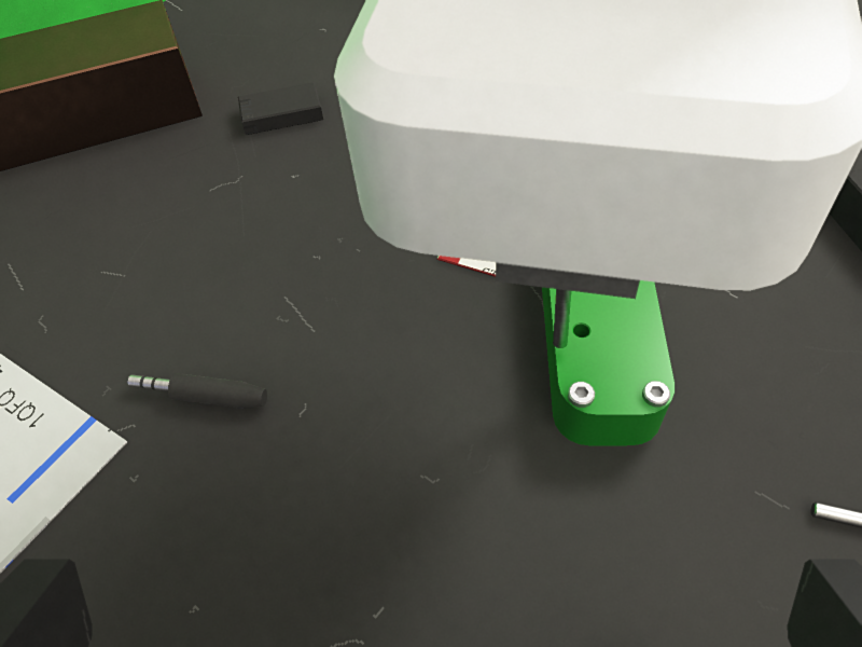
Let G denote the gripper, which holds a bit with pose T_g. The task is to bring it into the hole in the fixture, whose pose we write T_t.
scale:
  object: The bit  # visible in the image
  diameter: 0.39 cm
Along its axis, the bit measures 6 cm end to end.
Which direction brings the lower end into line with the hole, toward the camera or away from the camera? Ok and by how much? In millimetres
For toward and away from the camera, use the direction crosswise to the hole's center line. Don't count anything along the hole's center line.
away, 8.0 mm

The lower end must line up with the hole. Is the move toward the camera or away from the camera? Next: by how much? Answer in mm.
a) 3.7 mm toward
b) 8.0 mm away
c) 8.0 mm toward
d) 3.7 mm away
b

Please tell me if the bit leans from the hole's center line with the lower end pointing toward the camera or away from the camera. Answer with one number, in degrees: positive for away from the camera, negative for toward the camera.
-6

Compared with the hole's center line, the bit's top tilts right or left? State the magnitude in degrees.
left, 4°

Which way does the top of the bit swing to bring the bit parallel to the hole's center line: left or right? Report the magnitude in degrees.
right, 4°

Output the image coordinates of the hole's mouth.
(581, 330)

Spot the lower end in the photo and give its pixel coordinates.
(560, 344)

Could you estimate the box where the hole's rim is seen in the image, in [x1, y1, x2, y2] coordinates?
[573, 323, 589, 336]

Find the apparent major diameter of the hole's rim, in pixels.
17 px

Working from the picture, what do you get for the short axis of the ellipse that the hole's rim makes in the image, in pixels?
13 px

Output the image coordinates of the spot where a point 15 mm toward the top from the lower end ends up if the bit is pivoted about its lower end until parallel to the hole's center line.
(565, 310)

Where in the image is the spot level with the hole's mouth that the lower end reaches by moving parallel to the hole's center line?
(559, 350)
